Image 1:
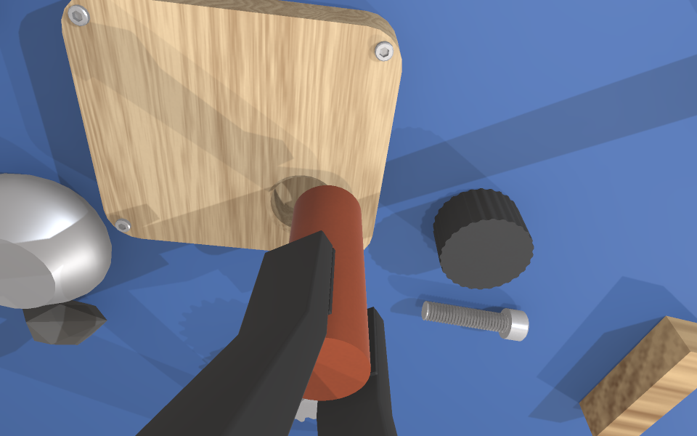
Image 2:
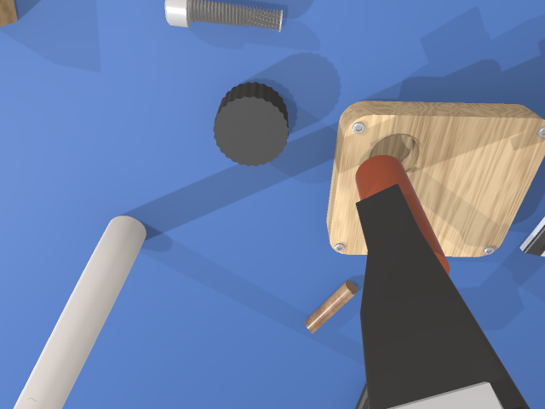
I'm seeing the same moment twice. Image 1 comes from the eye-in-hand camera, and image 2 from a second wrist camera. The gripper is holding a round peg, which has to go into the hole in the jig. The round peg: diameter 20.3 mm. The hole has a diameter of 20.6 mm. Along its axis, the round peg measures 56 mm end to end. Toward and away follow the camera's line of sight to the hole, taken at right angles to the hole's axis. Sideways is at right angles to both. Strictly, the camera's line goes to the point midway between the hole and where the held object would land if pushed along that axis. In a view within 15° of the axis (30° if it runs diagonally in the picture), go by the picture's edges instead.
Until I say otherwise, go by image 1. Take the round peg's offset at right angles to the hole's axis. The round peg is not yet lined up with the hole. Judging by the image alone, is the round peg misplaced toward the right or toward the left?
Toward the right

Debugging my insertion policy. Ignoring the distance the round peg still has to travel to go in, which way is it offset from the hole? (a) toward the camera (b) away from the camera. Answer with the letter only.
a

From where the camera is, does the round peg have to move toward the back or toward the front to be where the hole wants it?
back
